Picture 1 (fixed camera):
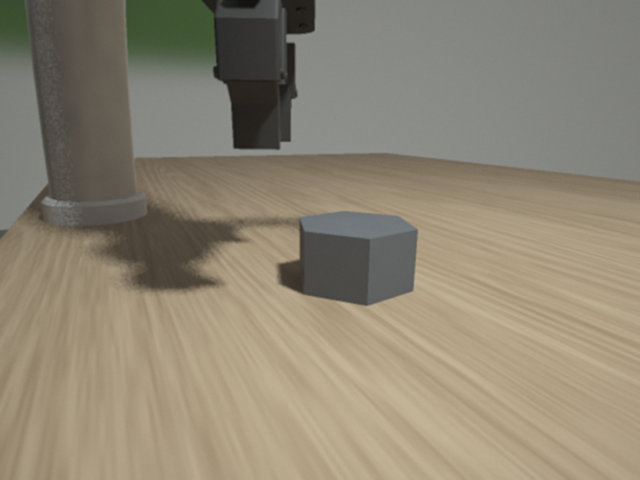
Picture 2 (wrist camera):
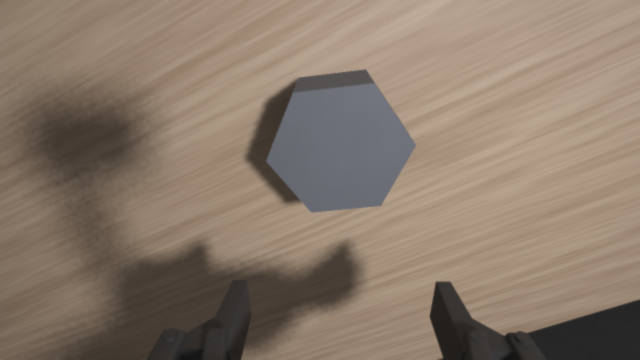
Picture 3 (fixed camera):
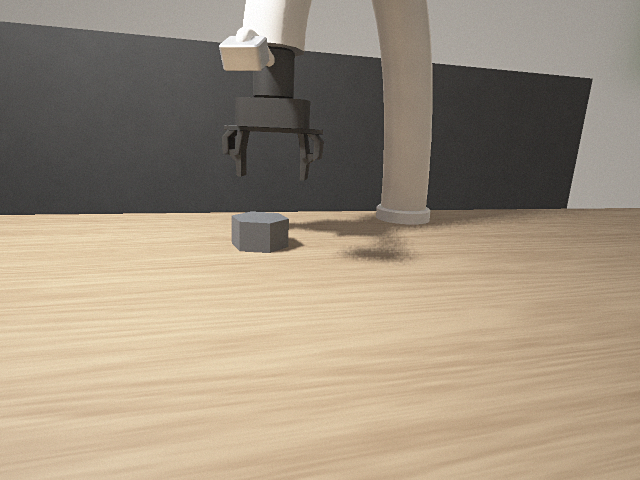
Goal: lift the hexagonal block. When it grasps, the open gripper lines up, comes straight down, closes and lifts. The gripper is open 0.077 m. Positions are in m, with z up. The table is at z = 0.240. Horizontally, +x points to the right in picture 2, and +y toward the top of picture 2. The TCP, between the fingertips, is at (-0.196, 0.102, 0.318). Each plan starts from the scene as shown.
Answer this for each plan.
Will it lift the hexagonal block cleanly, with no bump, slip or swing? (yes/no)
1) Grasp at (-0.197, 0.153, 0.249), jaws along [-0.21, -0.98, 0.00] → yes
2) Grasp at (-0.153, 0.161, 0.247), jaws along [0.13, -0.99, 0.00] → no
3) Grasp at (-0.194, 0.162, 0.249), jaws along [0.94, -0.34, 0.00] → yes
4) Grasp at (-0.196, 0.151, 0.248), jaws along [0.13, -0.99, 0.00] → yes
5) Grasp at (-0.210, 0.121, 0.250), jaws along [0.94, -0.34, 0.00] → no
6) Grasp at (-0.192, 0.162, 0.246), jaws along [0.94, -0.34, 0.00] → yes
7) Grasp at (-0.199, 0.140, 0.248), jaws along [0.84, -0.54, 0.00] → yes
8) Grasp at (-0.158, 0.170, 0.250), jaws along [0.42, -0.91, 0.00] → no
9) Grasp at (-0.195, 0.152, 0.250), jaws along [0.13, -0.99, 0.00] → yes
